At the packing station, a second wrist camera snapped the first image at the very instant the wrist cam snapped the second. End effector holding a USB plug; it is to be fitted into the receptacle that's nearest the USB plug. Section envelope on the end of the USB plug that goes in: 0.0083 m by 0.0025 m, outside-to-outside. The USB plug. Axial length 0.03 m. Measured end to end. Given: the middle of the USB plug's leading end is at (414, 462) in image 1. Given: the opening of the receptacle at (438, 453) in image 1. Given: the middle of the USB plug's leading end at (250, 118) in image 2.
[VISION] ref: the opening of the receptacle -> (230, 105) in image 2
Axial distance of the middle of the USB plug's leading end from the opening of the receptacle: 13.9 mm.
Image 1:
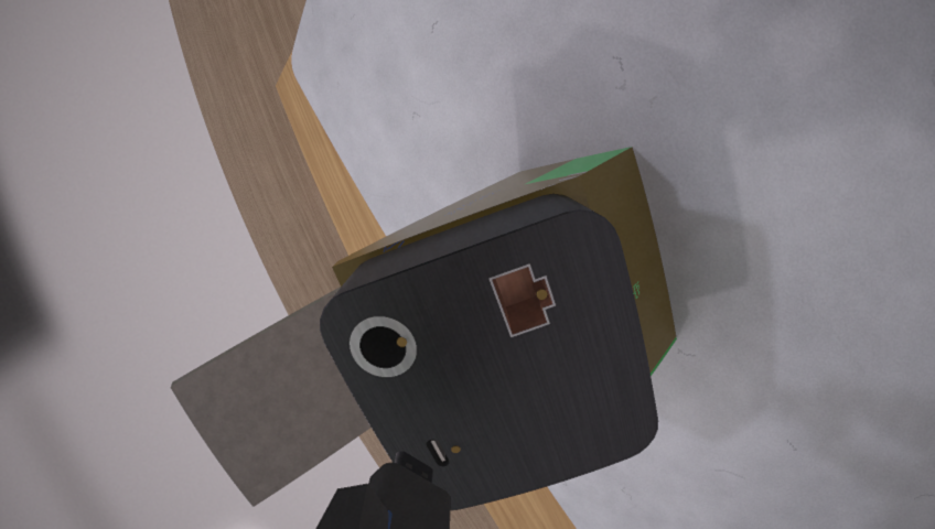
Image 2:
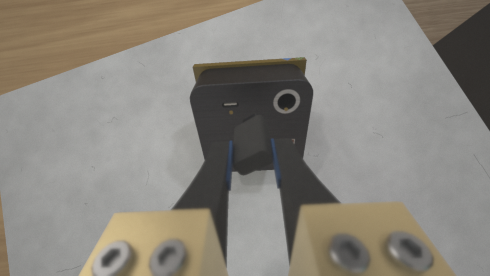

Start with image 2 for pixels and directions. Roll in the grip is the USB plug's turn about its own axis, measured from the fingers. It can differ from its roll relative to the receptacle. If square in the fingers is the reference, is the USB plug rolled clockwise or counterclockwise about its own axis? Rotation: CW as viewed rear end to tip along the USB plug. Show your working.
Across its tip, its midline runs from (243, 122) to (257, 114)
Square in the fingers, that would run from (241, 118) to (259, 117)
So it's rolled about 30° counterclockwise
Final answer: counterclockwise
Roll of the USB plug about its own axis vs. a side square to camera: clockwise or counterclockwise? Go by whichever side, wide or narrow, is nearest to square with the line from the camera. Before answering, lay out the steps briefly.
Across its tip, its midline runs from (243, 122) to (257, 114)
Square to the camera, that would run from (241, 118) to (259, 117)
So it's rolled about 30° counterclockwise
Final answer: counterclockwise
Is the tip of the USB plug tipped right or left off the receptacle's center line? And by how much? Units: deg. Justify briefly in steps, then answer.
Tip at (250, 118)
30 mm back along its center line: (252, 163)
If it were straight, that would be at (252, 163)
The difference has a component of 0.0 px right
At about 2.83 px/mm, that's 0.0 / 2.83 = 0.0 mm
Its rear end leans asin(0.0 / 30) = 0° that way
Final answer: 0°
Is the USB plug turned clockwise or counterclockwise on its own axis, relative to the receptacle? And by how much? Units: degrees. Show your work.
Across its tip, its midline runs from (243, 122) to (257, 114)
Matched to the receptacle, that would run from (241, 118) to (259, 117)
So it's rolled about 30° counterclockwise
Final answer: counterclockwise, 30°
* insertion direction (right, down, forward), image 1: [0.00, -0.26, 0.96]
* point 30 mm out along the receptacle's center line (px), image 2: (226, 139)
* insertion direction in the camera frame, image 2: [0.00, -0.61, 0.80]
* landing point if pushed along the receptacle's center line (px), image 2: (249, 104)
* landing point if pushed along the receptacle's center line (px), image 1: (421, 420)
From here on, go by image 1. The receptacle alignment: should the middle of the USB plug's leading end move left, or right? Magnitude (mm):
right, 4.6 mm
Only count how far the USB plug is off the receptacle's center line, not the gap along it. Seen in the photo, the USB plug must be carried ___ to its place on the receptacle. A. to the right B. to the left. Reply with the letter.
A
